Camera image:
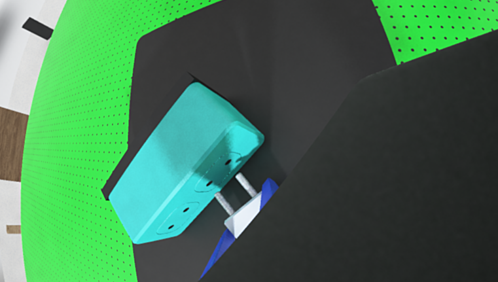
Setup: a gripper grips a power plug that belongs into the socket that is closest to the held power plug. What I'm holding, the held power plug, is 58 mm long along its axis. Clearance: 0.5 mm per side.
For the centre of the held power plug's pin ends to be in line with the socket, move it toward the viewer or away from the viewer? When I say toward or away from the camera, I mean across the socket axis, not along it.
toward
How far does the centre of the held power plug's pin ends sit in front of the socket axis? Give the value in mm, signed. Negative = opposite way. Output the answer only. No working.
-3.9
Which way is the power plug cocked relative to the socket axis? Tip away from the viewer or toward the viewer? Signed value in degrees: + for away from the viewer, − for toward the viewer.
-10
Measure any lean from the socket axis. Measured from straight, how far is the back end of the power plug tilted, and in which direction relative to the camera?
10°, away from the camera
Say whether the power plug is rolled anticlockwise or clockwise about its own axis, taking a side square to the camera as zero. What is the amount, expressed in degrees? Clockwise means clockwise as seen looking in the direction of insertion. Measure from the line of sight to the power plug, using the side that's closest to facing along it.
anticlockwise, 18 deg
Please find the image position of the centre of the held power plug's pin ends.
(226, 183)
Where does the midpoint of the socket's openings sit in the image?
(218, 173)
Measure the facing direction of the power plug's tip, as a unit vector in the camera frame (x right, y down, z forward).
[-0.64, -0.73, 0.24]
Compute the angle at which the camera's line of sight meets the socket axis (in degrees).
68 deg
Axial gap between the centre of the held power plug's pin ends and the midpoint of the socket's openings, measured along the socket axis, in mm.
7.6 mm
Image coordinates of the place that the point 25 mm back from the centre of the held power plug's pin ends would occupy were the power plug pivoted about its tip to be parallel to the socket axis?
(253, 212)
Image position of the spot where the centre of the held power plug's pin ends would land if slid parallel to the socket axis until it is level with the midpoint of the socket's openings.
(219, 175)
